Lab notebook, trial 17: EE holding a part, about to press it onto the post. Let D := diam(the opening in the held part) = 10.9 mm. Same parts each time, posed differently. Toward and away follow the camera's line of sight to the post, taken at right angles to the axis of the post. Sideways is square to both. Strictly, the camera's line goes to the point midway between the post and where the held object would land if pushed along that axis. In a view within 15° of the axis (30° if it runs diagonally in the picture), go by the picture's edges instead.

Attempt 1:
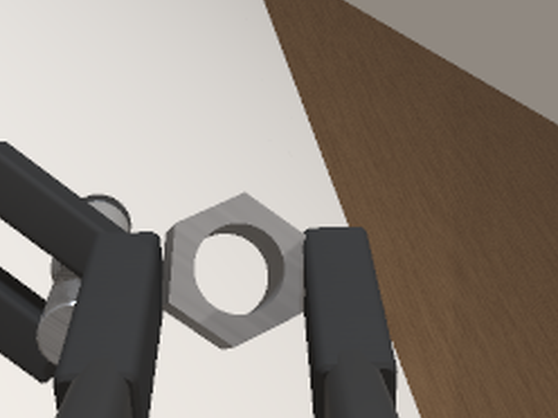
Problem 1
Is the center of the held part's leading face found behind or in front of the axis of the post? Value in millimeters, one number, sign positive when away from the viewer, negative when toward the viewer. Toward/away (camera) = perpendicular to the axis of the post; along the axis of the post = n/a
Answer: -12

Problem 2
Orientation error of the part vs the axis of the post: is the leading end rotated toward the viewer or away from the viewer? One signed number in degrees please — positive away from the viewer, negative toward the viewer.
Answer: 22

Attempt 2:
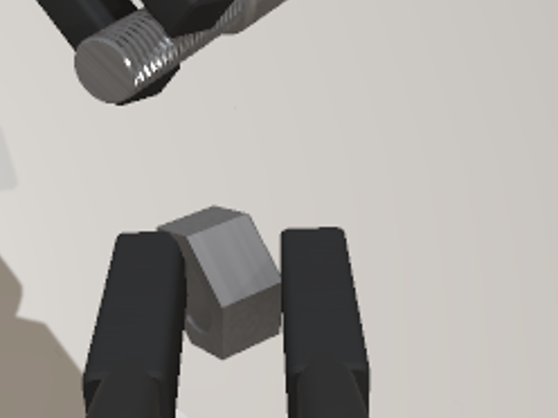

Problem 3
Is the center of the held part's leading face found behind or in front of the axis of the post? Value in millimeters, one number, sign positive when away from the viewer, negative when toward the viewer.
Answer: -10

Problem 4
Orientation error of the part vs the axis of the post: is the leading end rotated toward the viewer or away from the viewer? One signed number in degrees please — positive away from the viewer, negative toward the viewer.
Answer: -27

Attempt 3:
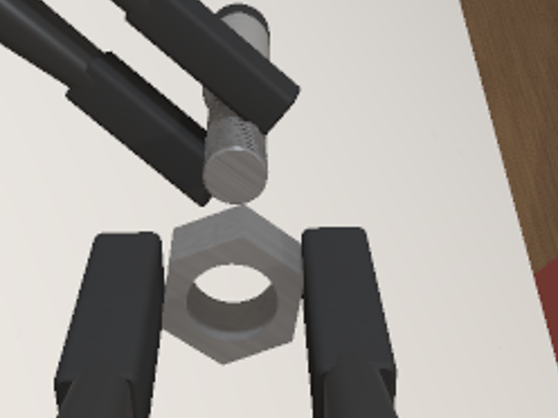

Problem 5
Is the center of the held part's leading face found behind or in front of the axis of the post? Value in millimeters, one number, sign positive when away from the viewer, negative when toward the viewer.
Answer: 0

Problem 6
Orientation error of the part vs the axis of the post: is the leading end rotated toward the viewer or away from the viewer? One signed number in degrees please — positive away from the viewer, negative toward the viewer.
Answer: 0

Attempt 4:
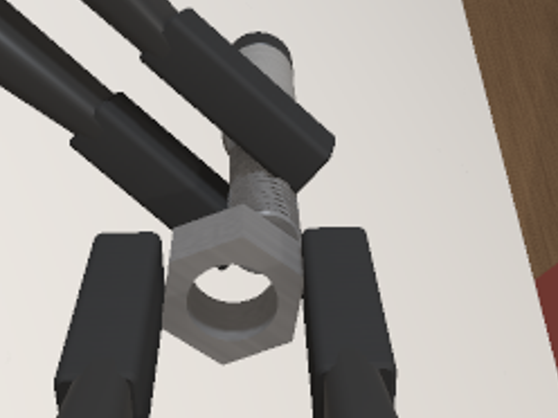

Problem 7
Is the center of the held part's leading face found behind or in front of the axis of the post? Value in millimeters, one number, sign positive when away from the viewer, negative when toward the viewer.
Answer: 1

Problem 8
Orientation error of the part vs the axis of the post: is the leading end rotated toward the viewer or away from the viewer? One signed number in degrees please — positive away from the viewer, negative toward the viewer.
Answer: 0

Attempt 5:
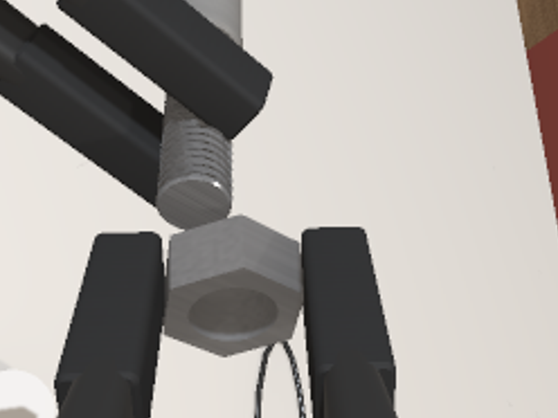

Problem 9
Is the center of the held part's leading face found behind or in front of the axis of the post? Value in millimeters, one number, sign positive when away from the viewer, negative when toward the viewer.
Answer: 3

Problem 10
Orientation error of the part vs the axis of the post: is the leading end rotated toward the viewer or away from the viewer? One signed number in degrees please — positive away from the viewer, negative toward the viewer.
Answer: -5

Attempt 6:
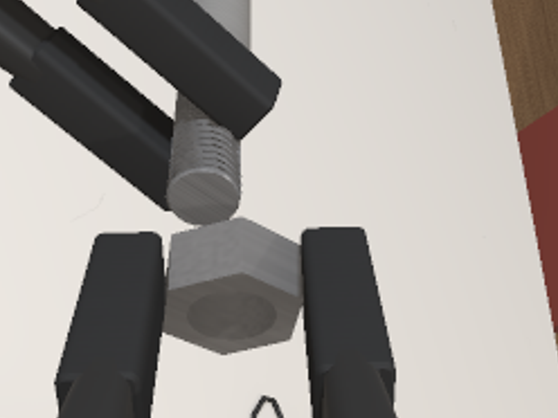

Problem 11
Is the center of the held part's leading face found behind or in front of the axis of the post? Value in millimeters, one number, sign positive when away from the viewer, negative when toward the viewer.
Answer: 3

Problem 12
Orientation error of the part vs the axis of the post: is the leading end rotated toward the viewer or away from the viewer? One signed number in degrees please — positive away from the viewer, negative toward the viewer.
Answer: -13

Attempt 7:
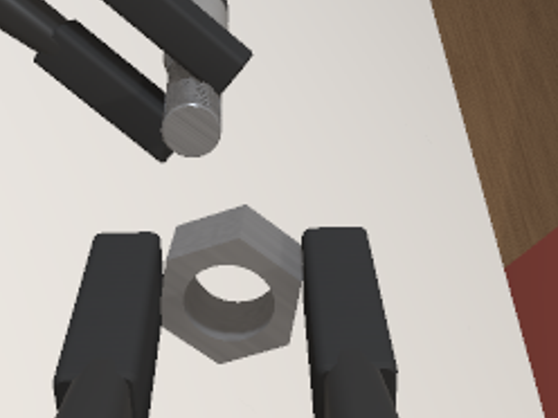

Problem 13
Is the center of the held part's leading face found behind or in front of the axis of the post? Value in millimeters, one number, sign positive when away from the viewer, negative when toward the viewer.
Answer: 0

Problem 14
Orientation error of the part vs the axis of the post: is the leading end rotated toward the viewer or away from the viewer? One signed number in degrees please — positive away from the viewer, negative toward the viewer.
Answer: -1

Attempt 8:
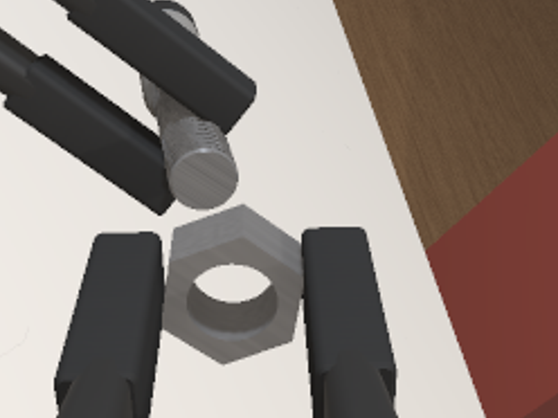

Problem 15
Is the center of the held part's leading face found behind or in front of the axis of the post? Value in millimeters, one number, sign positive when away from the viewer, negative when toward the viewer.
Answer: 4

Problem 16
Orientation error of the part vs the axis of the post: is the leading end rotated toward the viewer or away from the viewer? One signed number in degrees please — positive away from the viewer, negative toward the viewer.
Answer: 2
